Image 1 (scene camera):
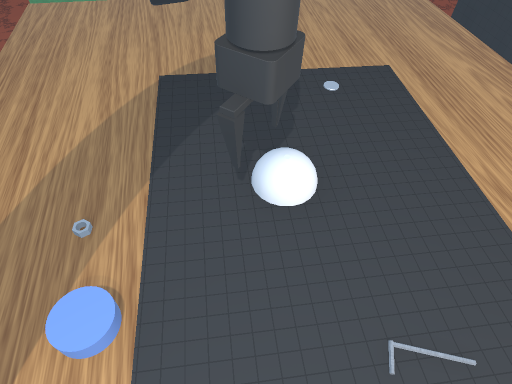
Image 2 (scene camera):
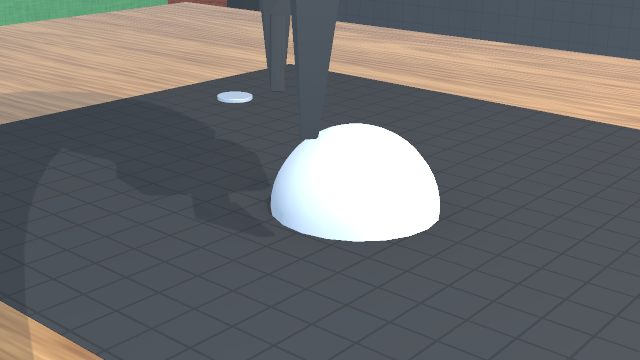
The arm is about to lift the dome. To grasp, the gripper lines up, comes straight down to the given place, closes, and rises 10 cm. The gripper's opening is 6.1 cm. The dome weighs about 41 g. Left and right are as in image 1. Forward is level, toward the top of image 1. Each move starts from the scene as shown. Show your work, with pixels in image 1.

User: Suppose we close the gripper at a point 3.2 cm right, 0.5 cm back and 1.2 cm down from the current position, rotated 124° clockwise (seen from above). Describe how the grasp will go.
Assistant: Open fingertips: (276, 139) and (308, 182)
Their height above the table: 2.9 cm
Way in: clear.
The fingers overlap it by 0.3 cm from their tips.
They meet a corner or a slope.
That's too steep for friction to hold.
Answer: It slips out as the fingers close.

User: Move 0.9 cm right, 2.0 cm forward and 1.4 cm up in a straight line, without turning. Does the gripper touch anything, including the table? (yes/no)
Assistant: Path of the gripper's tip: (256, 144) to (266, 118)
Height above the table: 4.1 cm to 5.5 cm
Nothing is in the way.
Answer: no

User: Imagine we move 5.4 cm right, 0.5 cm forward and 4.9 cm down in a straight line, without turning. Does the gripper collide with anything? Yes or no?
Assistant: Path of the gripper's tip: (256, 144) to (309, 179)
Height above the table: 4.1 cm to -0.8 cm
After 3.5 cm, a finger hits the dome at (269, 183).
Answer: Yes
